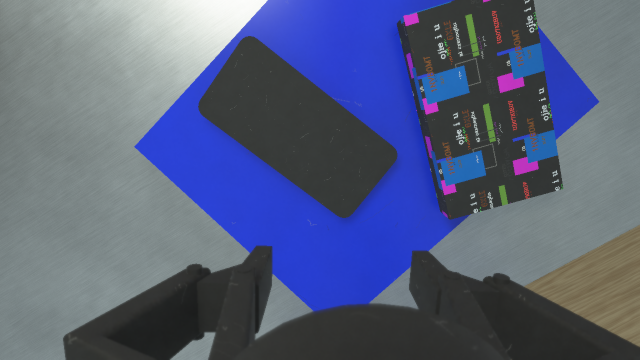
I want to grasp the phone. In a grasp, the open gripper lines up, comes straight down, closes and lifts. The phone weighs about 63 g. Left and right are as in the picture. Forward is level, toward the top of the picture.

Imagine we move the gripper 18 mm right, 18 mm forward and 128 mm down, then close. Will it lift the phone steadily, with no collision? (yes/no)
no

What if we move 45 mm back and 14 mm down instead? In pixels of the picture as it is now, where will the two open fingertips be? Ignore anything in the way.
(279, 345) and (397, 348)

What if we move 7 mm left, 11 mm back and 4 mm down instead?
(258, 286) and (390, 290)
